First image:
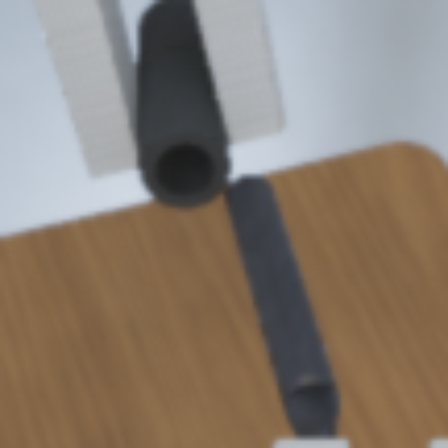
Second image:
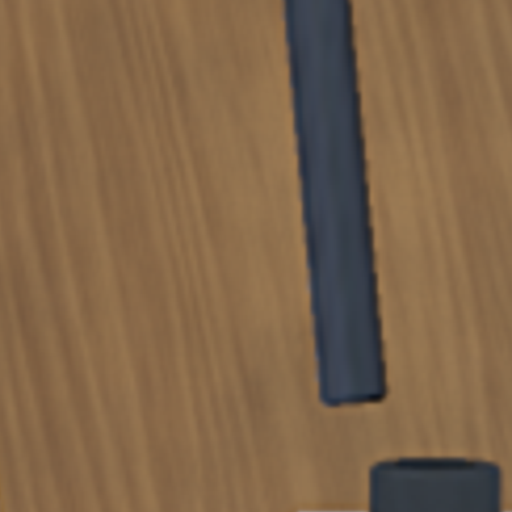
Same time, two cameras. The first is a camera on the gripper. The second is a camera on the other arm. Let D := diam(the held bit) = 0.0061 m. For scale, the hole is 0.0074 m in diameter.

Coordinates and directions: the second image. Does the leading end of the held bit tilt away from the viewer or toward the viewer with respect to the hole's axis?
Toward
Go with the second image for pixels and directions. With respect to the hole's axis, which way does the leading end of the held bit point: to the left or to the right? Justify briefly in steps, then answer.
Leading end at [354, 404]
30 mm back along its center line: [323, 69]
If it were straight, that would be at [354, 61]
The difference has a component of 32.6 px to the left
At about 11.34 px/mm, that's 32.6 / 11.34 = 2.9 mm
Its back end leans asin(2.9 / 30) = 6° that way, so its leading end points to the right
Final answer: Right
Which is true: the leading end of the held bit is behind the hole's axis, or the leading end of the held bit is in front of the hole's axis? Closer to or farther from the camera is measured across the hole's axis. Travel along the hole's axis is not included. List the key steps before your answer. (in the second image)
The second image: leading end at [354, 404], hole at [435, 464]
The first image: leading end at [248, 191], hole at [185, 170]
Let g be the gap along the axis, d the offset away from the second image's camera, and s the offset to the right in the second image
s ≈ -7.2 mm
In the second image it looks 5.3 mm out along the axis: 0.99 g + 0.13 d = 5.3
In the first image it looks 2.9 mm out along the axis: 0.5 g + 0.85 d + 0.16 s = 2.9
Solving: g = 5.1 mm, d = 1.8 mm
Final answer: Behind
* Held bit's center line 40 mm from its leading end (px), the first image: [316, 415]
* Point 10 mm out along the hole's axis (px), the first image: [187, 212]
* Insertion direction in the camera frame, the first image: [-0.08, -0.58, 0.81]
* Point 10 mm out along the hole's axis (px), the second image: [436, 351]
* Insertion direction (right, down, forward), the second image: [0.00, 1.00, 0.09]
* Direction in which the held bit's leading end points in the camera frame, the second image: [0.09, 1.00, -0.02]
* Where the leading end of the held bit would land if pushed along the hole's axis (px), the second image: [354, 461]
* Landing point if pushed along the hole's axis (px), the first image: [245, 170]
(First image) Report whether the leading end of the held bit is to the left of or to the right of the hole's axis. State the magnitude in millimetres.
Right, 7.4 mm
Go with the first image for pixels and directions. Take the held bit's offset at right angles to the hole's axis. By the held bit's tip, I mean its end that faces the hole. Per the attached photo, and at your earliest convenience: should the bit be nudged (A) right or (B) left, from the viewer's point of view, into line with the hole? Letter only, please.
B
